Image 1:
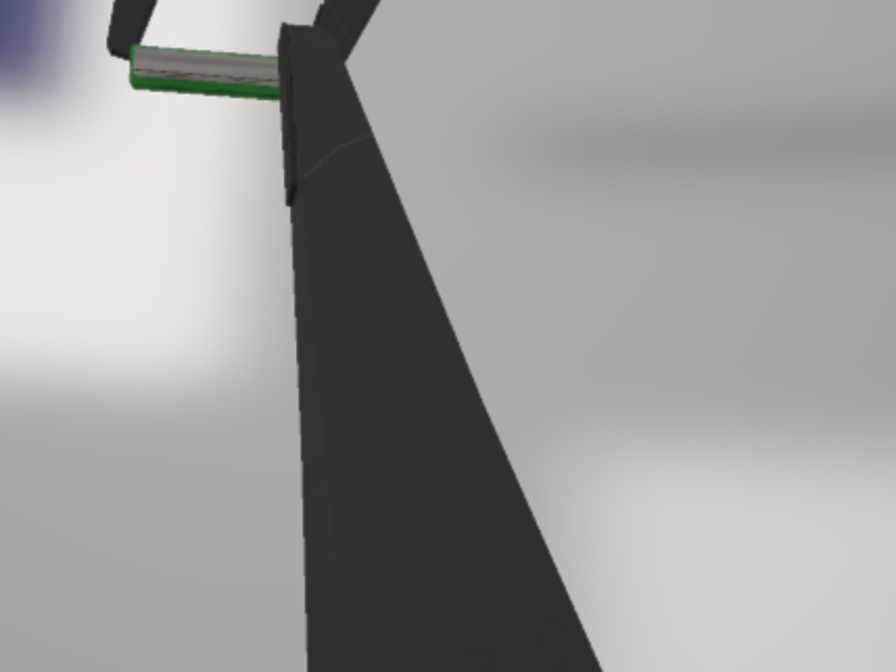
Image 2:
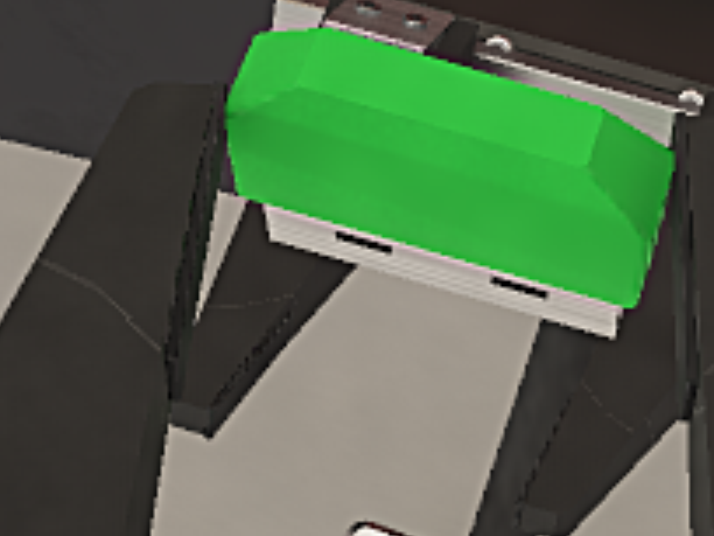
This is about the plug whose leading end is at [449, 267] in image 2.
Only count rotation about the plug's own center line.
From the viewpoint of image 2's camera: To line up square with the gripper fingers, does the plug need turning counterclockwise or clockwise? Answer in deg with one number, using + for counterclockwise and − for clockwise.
+15
